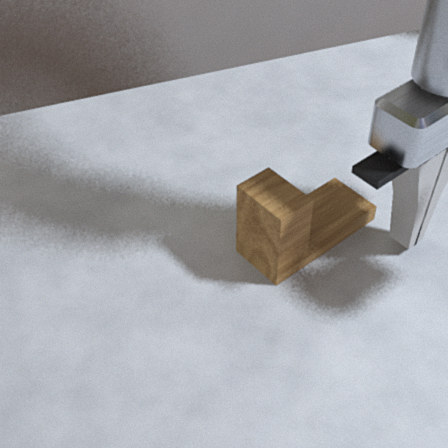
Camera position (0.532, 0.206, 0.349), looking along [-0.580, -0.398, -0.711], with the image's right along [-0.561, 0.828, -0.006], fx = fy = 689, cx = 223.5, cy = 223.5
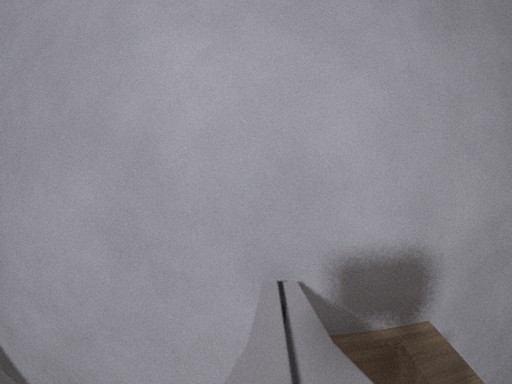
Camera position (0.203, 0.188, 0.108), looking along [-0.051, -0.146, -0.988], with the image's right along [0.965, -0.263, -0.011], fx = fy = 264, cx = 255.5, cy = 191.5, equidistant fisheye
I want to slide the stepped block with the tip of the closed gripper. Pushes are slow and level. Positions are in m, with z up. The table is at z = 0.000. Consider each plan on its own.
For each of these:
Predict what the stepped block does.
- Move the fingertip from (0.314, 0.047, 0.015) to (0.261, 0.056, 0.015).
It slides along with almost no turn.
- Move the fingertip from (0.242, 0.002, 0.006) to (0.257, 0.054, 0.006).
It slides, and turns counterclockwise by about 15° (seen from above).
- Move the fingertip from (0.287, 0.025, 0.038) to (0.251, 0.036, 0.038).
It slides, and turns clockwise by about 15° (seen from above).
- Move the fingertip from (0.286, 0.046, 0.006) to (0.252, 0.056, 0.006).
It slides along with almost no turn.
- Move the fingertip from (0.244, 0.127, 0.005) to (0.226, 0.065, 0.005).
It slides, and turns counterclockwise by about 30° (seen from above).
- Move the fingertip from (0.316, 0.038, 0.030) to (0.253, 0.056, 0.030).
It slides along with almost no turn.
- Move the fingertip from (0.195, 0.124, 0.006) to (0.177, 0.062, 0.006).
It slides, and turns counterclockwise by about 35° (seen from above).
